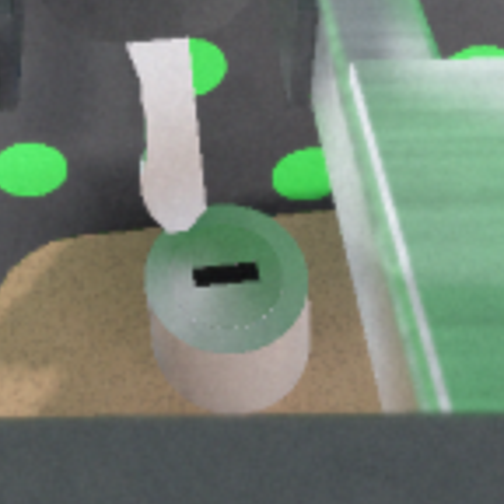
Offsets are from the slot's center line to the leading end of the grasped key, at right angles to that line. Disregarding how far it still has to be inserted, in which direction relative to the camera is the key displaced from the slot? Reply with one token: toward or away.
away
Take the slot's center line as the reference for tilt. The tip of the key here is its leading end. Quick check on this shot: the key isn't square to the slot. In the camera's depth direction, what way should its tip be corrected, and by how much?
Away from the camera, 8°
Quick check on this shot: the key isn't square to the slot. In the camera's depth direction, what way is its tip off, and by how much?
Toward the camera, 8°
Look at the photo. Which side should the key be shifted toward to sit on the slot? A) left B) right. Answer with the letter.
B
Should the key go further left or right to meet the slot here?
right
